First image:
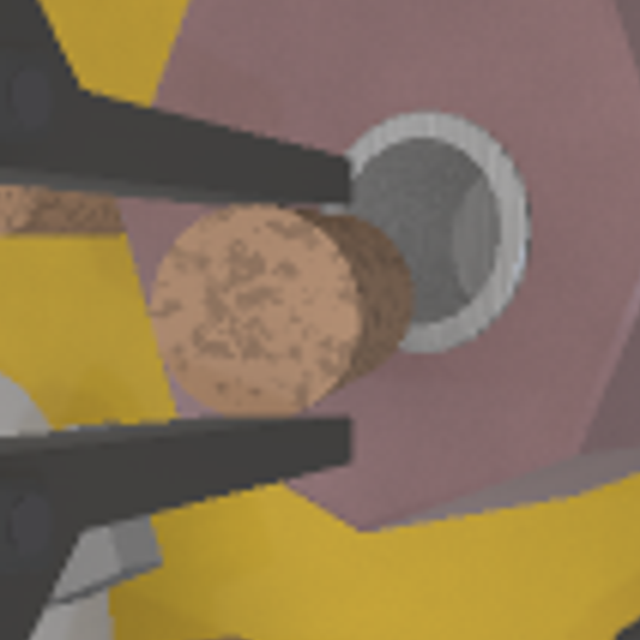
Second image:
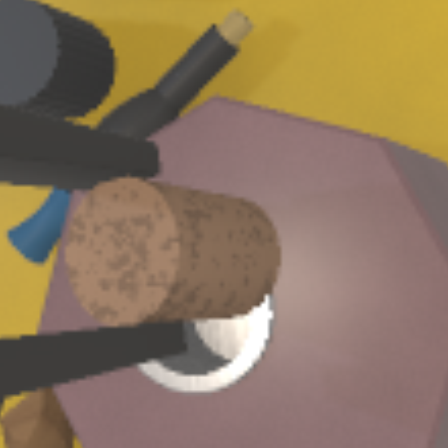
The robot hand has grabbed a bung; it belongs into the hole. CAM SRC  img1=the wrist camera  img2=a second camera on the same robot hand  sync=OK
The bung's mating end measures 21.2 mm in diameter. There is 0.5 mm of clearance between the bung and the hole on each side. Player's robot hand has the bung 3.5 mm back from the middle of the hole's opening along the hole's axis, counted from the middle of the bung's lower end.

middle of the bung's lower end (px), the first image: (331, 296)
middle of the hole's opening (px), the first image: (418, 231)
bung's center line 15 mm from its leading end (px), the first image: (290, 305)
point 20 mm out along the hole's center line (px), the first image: (319, 221)
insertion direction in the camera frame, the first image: [0.46, 0.01, 0.89]
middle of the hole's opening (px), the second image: (192, 311)
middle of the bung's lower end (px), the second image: (231, 257)
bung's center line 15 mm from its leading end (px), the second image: (172, 254)
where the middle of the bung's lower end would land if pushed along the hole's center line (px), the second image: (238, 257)
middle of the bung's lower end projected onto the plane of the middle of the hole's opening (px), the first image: (347, 297)

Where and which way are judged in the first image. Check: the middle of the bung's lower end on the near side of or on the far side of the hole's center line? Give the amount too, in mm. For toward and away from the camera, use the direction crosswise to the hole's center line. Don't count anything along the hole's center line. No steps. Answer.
9.2 mm to the far side

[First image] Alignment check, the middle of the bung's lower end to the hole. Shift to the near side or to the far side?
near side

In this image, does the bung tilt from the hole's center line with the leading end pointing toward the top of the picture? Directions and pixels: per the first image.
yes

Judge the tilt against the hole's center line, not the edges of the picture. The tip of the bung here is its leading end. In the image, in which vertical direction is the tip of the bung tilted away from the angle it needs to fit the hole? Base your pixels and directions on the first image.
Up

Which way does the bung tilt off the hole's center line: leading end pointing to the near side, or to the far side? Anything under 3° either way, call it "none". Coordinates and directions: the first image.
far side

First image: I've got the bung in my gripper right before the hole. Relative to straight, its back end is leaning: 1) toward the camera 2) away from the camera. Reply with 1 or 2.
1
